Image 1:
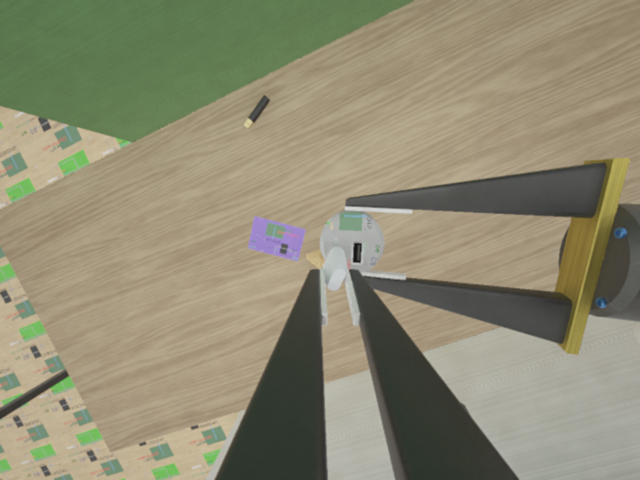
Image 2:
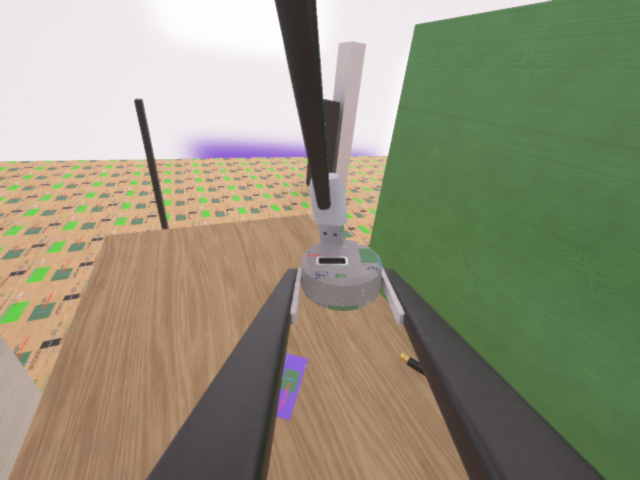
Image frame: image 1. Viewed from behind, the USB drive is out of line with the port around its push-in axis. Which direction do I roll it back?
Counterclockwise
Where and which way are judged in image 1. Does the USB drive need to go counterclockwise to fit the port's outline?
Yes
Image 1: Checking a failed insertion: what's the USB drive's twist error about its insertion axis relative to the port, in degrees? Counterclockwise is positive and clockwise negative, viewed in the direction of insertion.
-22°
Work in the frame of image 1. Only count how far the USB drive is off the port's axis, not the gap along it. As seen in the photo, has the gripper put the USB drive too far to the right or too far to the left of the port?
It has put it too far to the left.
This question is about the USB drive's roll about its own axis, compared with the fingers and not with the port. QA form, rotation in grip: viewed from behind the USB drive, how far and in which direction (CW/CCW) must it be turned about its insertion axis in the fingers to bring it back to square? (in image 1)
22° CCW
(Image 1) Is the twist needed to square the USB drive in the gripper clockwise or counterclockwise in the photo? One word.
counterclockwise
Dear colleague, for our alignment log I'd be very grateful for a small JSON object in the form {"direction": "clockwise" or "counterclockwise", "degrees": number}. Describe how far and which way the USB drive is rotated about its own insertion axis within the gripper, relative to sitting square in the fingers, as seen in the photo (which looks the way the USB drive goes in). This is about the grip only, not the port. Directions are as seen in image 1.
{"direction": "clockwise", "degrees": 22}
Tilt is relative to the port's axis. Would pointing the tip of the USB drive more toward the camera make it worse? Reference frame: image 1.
Yes
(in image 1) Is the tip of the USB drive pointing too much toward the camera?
Yes
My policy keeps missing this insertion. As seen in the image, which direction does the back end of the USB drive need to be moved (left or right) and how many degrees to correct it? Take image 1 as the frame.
Left, 8 degrees
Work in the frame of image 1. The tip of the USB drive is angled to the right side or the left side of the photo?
It is angled to the left side.
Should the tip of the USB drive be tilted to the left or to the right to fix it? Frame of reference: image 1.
The tip should be tilted to the right.
